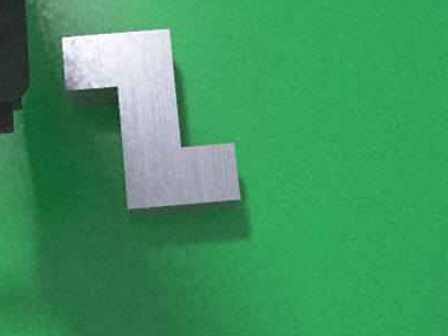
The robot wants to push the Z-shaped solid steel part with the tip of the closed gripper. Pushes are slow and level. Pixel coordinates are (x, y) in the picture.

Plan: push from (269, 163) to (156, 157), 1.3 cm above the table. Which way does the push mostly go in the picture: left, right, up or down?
left

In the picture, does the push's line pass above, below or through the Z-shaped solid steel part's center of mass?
Below it

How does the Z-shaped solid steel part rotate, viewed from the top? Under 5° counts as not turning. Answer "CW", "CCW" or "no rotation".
CW
